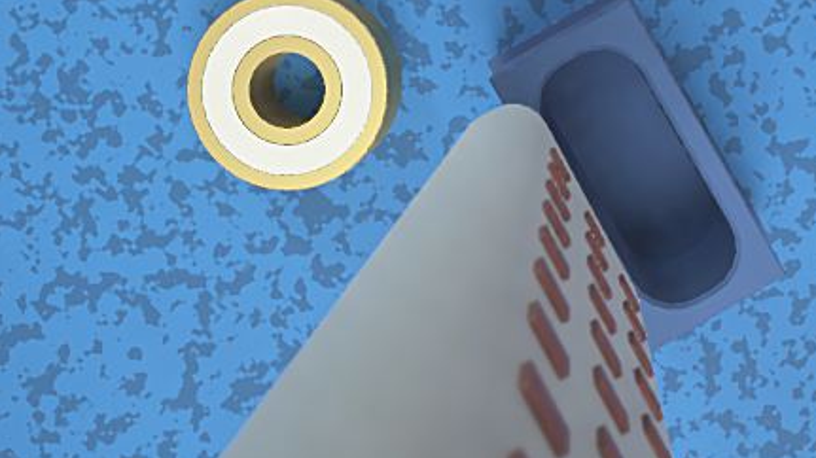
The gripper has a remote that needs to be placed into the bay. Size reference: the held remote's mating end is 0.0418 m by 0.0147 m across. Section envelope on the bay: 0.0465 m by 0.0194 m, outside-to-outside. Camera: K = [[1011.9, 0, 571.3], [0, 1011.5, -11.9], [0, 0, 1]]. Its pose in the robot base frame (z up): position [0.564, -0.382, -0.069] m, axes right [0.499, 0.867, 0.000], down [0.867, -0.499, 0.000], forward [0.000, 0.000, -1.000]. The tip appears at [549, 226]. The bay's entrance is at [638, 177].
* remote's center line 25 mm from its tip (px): [545, 270]
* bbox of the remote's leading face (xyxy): [466, 109, 632, 344]
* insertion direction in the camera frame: [0.00, 0.00, 1.00]
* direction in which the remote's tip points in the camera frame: [0.00, 0.00, 1.00]

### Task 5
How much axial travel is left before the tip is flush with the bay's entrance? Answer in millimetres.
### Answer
Hard to tell when looking along the axis: roughly 3 to 22 mm. A look from the side would help.
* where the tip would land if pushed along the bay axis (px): [551, 210]

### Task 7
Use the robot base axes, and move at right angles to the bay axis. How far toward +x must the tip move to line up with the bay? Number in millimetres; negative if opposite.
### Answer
2.5

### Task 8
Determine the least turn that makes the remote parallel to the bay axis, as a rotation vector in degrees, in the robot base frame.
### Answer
[0, 0, 0]

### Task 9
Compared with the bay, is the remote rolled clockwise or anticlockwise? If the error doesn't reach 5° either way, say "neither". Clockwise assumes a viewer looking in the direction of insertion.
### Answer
neither

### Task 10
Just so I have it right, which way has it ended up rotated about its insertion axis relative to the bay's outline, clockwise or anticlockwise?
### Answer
Clockwise

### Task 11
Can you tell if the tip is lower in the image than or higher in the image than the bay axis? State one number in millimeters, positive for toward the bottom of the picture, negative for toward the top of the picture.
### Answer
5.7

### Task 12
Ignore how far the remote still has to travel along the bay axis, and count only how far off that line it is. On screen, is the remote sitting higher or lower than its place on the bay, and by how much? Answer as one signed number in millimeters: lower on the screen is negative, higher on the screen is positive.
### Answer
-5.7 mm

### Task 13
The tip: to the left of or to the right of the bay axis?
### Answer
left

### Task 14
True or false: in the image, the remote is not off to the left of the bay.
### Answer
False

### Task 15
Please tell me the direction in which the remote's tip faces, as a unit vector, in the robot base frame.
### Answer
[0.00, 0.00, -1.00]

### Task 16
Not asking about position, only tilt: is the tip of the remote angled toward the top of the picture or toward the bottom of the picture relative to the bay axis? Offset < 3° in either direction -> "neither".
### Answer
neither

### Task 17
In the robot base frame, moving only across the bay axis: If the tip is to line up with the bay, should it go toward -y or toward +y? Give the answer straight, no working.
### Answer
+y
